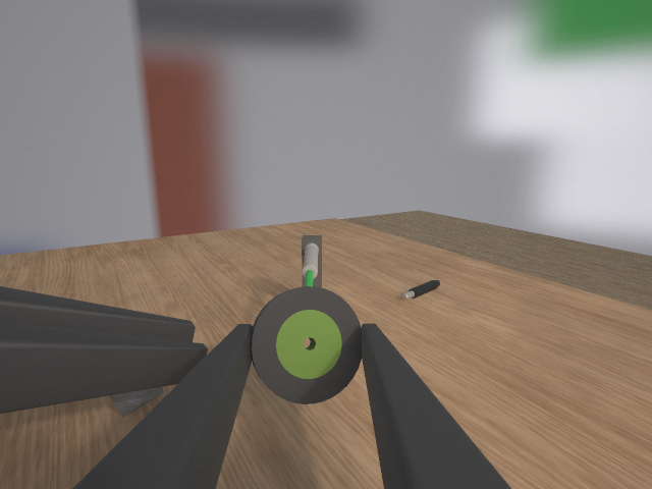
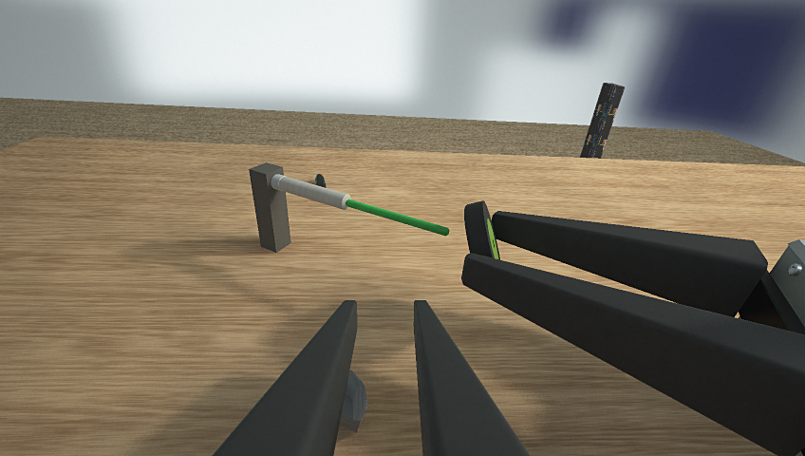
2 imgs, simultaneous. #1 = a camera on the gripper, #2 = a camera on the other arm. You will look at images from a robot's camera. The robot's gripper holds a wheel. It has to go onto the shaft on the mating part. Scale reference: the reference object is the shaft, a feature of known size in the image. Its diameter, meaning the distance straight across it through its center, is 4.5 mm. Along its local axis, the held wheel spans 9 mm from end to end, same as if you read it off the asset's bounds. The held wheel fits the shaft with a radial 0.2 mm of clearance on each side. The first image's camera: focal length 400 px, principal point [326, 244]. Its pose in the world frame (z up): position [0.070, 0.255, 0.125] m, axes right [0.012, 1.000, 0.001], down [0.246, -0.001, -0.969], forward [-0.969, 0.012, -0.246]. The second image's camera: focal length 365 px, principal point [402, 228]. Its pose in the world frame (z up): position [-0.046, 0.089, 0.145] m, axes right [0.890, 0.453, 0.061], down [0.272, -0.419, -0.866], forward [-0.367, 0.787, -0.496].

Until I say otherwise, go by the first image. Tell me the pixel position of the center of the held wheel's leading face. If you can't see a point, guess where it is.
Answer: [304, 342]

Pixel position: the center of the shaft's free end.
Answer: [305, 317]

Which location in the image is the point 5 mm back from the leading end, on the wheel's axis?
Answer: [307, 343]

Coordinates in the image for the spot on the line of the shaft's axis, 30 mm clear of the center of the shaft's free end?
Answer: [302, 352]

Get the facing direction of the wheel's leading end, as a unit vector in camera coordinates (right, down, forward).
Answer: [-0.28, 0.17, 0.95]

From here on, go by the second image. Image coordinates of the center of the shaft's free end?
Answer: [448, 232]

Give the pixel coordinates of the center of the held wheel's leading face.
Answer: [475, 247]

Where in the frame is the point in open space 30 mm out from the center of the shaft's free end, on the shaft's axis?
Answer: [505, 249]

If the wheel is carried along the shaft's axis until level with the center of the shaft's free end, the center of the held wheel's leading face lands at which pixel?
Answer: [447, 238]

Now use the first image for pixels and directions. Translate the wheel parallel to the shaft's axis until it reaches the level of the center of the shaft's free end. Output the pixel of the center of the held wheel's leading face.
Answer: [305, 325]

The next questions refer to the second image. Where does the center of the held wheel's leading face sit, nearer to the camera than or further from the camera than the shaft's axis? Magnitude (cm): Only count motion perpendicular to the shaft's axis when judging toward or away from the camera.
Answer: 0.19 cm further

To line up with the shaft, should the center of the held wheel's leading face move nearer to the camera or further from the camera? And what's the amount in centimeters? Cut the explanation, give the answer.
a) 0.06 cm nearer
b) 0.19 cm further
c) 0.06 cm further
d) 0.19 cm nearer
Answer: d

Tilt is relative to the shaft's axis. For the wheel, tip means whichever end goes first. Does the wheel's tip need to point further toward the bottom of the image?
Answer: No

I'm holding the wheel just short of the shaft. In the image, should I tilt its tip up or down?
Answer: Up

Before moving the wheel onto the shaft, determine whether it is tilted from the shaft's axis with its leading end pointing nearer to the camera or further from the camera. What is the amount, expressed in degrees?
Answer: 1 deg nearer
